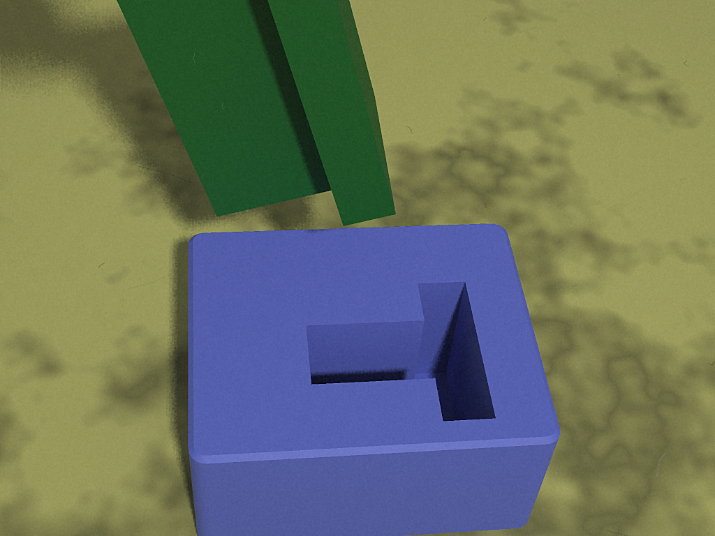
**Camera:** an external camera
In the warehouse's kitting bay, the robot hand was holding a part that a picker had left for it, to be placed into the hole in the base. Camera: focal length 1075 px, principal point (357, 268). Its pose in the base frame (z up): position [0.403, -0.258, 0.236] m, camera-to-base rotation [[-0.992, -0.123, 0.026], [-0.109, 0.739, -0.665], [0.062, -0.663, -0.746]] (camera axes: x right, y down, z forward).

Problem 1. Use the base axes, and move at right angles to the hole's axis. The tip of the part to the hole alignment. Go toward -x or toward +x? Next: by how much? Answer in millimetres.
-x, 26.4 mm
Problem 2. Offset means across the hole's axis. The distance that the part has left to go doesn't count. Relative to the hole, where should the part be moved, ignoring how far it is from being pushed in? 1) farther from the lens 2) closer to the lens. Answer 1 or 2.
2
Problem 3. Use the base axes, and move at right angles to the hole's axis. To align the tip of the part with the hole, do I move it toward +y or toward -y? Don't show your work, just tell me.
+y
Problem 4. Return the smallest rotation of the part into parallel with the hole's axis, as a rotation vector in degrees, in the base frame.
[3, -16, 0]
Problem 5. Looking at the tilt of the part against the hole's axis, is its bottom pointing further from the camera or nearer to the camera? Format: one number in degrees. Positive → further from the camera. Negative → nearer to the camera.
2
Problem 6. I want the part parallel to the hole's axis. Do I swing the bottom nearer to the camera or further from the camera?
Nearer
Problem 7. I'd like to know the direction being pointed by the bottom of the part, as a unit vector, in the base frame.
[-0.27, -0.05, -0.96]
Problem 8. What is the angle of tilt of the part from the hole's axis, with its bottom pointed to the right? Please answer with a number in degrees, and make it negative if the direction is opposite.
16
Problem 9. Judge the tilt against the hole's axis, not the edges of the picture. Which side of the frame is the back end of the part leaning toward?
Left
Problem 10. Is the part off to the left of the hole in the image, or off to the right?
It's off to the left.
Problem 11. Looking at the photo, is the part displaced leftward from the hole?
Yes
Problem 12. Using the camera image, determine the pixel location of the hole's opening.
(394, 350)
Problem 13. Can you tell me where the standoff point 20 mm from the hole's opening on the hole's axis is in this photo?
(403, 294)
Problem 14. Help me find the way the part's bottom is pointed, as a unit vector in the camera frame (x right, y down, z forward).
[0.21, 0.63, 0.75]
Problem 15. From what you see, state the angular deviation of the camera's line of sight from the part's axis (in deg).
48°
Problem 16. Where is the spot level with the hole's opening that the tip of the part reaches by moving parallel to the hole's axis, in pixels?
(297, 254)
